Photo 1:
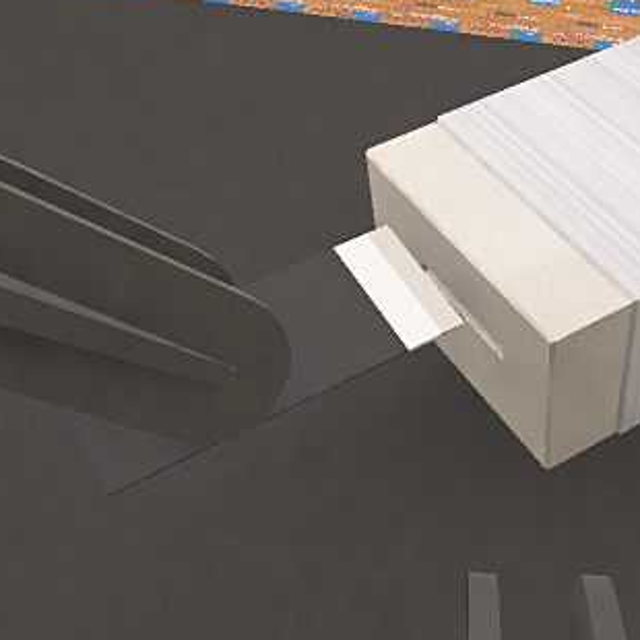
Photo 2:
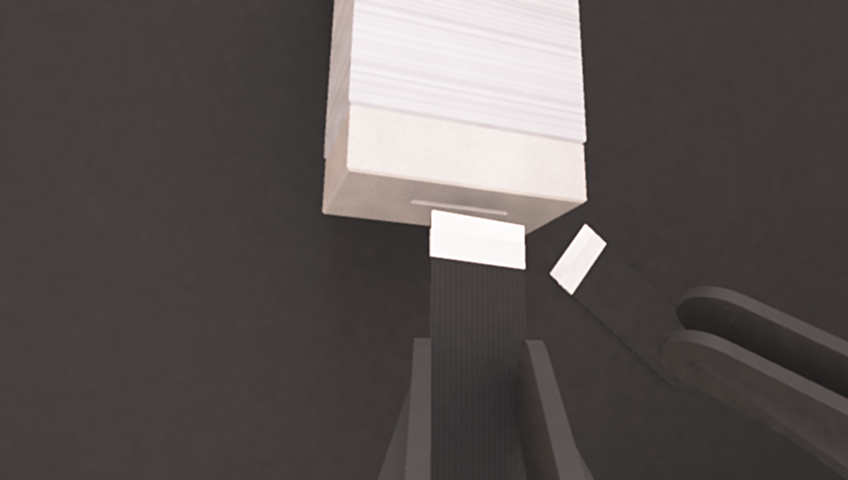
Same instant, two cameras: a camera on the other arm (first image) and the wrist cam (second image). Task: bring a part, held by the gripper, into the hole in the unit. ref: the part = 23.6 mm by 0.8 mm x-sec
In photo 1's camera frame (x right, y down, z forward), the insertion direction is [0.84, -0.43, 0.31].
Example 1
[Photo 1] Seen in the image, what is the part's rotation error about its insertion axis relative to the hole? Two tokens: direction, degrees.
clockwise 8

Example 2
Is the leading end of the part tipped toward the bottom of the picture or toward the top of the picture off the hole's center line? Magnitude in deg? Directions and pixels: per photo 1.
0 degrees

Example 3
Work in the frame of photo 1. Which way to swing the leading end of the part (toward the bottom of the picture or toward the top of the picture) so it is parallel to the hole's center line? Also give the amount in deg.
0 degrees

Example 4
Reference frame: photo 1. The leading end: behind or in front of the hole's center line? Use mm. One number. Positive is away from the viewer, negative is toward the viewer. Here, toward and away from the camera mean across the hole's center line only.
-8

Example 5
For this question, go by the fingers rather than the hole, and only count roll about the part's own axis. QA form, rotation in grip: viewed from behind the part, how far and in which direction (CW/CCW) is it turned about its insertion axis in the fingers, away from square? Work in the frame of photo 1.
26° CW
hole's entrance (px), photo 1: (460, 308)
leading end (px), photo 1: (424, 273)
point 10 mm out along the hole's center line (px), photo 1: (410, 332)
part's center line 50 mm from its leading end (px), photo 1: (129, 408)
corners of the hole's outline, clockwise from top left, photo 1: (422, 263), (501, 348), (501, 356), (423, 272)
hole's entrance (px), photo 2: (461, 207)
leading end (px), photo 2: (478, 219)
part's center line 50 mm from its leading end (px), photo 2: (480, 457)
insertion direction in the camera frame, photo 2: [0.02, -0.96, 0.27]
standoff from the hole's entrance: 6 mm
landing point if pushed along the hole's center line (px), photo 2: (478, 192)
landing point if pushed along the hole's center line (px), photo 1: (457, 258)
